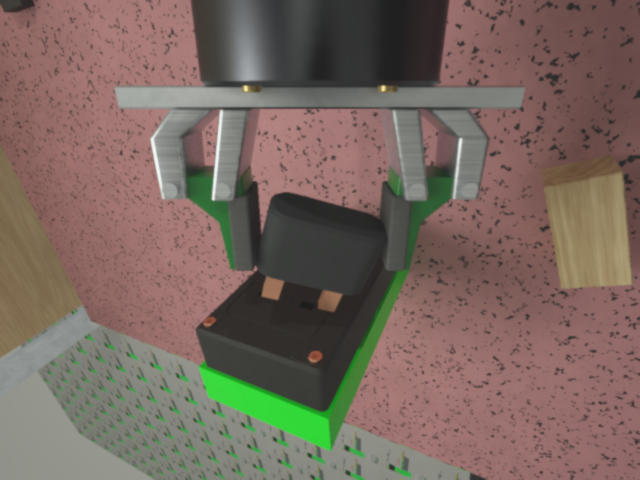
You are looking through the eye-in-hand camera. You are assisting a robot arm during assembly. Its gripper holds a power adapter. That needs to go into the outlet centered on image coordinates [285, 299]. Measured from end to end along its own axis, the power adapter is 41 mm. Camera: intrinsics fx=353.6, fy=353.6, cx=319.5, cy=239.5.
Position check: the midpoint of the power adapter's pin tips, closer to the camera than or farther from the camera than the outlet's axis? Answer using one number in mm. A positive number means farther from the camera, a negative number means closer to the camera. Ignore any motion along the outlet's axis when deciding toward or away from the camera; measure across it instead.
-21.8

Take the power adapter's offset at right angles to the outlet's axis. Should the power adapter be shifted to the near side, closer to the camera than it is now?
No

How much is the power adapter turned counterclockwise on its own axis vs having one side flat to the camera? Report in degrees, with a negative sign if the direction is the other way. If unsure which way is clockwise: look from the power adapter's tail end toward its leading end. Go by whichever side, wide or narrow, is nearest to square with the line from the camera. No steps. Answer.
12

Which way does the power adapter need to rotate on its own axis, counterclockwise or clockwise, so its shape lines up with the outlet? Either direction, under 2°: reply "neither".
clockwise

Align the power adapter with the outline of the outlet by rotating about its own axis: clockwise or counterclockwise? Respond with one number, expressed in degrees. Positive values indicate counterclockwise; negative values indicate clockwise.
-25

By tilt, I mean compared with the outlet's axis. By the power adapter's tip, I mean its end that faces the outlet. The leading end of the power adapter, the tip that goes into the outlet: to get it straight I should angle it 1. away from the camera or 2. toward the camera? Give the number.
2

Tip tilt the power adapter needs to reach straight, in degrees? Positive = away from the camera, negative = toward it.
-11°
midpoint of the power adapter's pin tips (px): x=298, y=301
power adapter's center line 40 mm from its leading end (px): x=330, y=218
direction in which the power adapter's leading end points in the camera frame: [-0.29, 0.76, 0.59]
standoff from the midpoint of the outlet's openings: 15.9 mm
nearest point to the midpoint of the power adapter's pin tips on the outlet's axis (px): x=281, y=271
